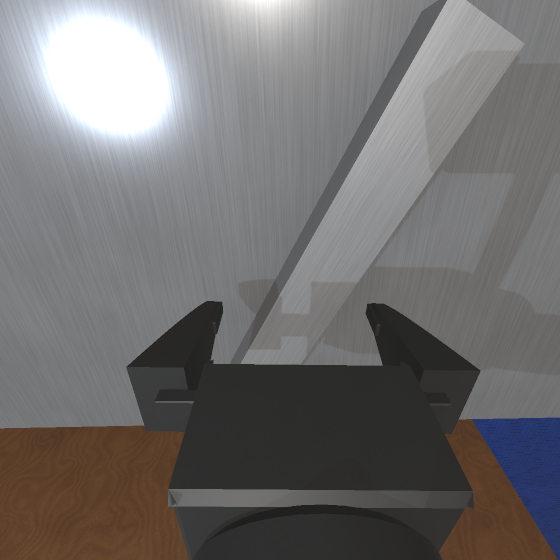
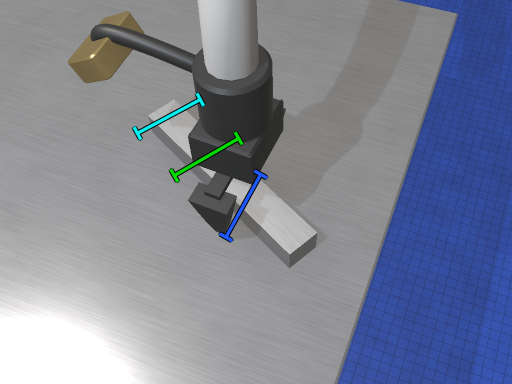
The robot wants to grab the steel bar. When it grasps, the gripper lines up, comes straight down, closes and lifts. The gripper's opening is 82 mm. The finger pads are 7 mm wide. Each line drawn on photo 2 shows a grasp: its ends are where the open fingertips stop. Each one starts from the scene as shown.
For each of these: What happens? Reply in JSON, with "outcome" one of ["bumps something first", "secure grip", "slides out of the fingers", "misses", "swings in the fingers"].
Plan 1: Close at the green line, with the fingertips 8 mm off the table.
{"outcome": "swings in the fingers"}
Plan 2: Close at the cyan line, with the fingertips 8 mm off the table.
{"outcome": "swings in the fingers"}
